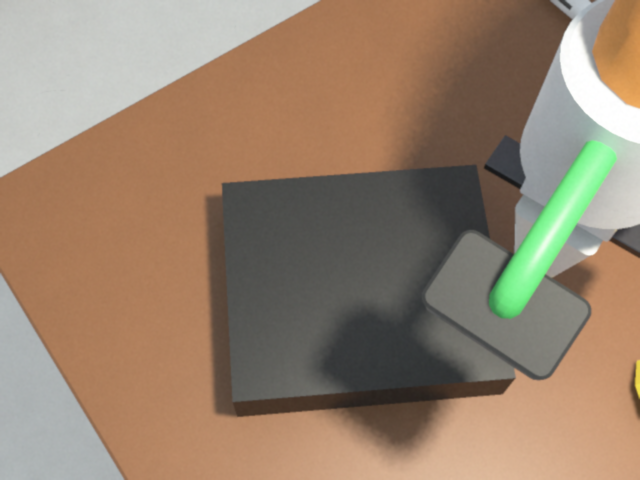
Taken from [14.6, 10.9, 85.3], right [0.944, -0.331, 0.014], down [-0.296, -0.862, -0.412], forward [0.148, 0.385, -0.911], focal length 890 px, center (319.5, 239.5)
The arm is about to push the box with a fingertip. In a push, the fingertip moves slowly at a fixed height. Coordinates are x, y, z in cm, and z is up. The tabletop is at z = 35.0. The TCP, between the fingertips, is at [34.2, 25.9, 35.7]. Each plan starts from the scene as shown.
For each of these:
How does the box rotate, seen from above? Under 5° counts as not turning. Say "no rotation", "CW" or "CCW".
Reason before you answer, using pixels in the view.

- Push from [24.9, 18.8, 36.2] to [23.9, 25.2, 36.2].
Center of mass: [360, 287]
Path: [435, 428] to [378, 328]
Looking along the push, its line passes 0.2 cm left of the center of mass.
That leaves almost no lever to turn it.
Answer: no rotation

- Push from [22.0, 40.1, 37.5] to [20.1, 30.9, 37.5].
Center of mass: [360, 287]
Path: [266, 119] to [285, 255]
Looking along the push, its line passes 4.1 cm right of the center of mass.
Pushing on the right turns it counterclockwise.
Answer: CCW

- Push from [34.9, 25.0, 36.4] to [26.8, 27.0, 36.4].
Center of mass: [360, 287]
Path: [552, 274] to [413, 285]
The line of the push goes through the center of mass.
That leaves almost no lever to turn it.
Answer: no rotation

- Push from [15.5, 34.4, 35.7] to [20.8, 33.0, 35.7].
Center of mass: [360, 287]
Path: [194, 239] to [285, 232]
Looking along the push, its line passes 4.4 cm left of the center of mass.
Pushing on the left turns it clockwise.
Answer: CW

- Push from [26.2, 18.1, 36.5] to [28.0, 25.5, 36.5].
Center of mass: [360, 287]
Path: [463, 430] to [442, 301]
Looking along the push, its line passes 4.7 cm right of the center of mass.
Pushing on the right turns it counterclockwise.
Answer: CCW

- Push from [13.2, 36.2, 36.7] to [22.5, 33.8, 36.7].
Center of mass: [360, 287]
Path: [148, 217] to [307, 206]
Looking along the push, its line passes 5.6 cm left of the center of mass.
Pushing on the left turns it clockwise.
Answer: CW

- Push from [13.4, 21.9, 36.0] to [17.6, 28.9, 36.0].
Center of mass: [360, 287]
Path: [221, 444] to [255, 306]
Looking along the push, its line passes 5.8 cm left of the center of mass.
Pushing on the left turns it clockwise.
Answer: CW

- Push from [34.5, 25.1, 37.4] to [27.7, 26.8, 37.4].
Center of mass: [360, 287]
Path: [550, 268] to [430, 277]
The line of the push goes through the center of mass.
That leaves almost no lever to turn it.
Answer: no rotation
